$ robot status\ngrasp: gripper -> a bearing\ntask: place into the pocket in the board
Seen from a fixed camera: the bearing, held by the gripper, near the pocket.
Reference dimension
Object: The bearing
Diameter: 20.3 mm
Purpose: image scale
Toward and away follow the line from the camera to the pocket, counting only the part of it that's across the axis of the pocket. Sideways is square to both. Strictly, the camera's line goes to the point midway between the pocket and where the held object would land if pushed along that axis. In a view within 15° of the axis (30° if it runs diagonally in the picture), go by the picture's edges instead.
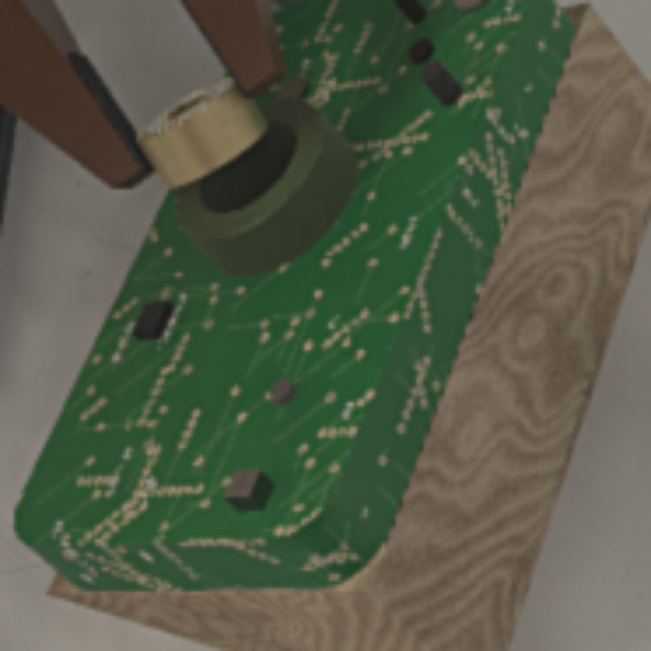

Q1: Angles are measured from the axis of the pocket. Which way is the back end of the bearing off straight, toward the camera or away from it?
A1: Away from the camera, by 20°.
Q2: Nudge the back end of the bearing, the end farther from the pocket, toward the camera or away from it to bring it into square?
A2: Toward the camera
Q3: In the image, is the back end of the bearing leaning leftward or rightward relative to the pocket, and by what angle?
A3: Rightward, 11°
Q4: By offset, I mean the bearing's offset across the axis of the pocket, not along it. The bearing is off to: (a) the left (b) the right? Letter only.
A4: a
